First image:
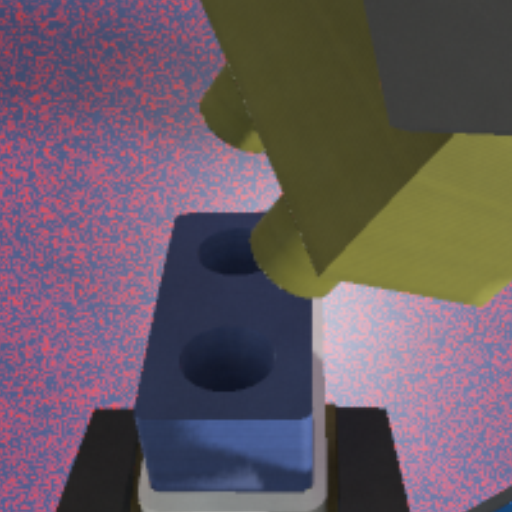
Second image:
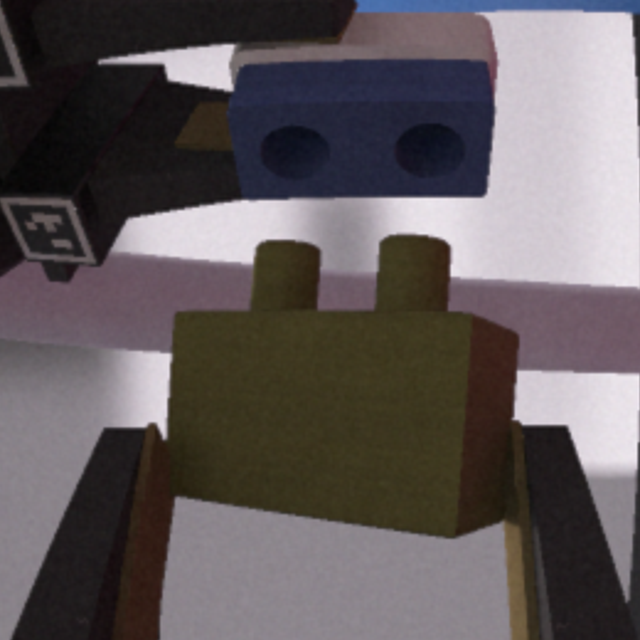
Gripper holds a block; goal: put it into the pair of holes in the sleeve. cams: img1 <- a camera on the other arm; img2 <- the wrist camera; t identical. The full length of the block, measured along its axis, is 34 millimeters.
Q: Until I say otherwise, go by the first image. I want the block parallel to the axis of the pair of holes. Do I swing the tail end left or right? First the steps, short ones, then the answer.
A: Leading end at (259, 189)
10 mm back along its center line: (320, 115)
If it were straight, that would be at (256, 94)
The difference has a component of 62.6 px right
At about 11.38 px/mm, that's 62.6 / 11.38 = 5.5 mm
Its tail end leans asin(5.5 / 10) = 33° that way, so its leading end points left
Answer: Left

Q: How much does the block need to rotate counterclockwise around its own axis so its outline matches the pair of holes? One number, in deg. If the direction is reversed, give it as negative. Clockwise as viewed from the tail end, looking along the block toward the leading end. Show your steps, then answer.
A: Across its leading end, its midline runs from (222, 181) to (294, 198)
Matched to the pair of holes, that would run from (221, 169) to (297, 210)
So it's rolled about 24° counterclockwise
Answer: -24

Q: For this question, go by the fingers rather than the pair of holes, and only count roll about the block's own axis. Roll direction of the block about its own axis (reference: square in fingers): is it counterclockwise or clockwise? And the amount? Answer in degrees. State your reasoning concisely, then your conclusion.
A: Across its leading end, its midline runs from (222, 181) to (294, 198)
Square in the fingers, that would run from (221, 168) to (297, 210)
So it's rolled about 25° counterclockwise
Answer: 25° counterclockwise

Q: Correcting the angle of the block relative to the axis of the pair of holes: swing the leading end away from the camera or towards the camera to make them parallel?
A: Towards

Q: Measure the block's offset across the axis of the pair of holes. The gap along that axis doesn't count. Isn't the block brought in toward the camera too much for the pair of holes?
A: Yes

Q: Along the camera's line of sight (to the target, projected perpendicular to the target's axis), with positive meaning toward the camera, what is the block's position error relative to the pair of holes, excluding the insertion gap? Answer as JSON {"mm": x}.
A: {"mm": 1.7}
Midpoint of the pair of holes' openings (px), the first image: (233, 299)
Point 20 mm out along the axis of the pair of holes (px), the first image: (221, 132)
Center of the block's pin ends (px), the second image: (349, 242)
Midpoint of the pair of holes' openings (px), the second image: (362, 151)
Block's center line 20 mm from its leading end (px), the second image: (337, 400)
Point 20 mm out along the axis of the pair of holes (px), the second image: (358, 254)
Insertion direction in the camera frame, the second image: [0.00, -0.86, 0.50]
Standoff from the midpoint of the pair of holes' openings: 14.5 mm
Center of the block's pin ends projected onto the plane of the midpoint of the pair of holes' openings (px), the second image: (353, 171)
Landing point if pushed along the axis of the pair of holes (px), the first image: (264, 307)
